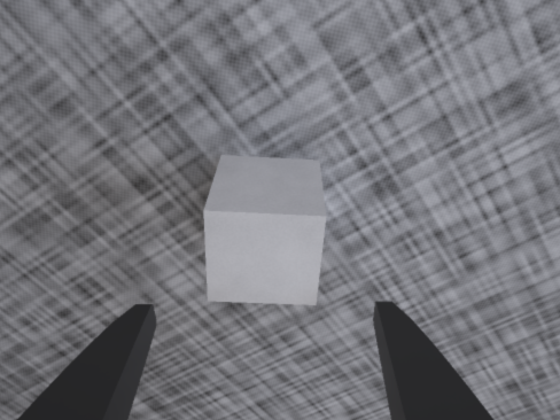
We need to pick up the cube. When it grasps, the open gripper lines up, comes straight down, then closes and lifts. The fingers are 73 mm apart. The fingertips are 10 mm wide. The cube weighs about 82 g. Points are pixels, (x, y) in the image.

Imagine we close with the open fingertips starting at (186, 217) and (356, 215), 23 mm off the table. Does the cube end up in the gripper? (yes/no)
yes
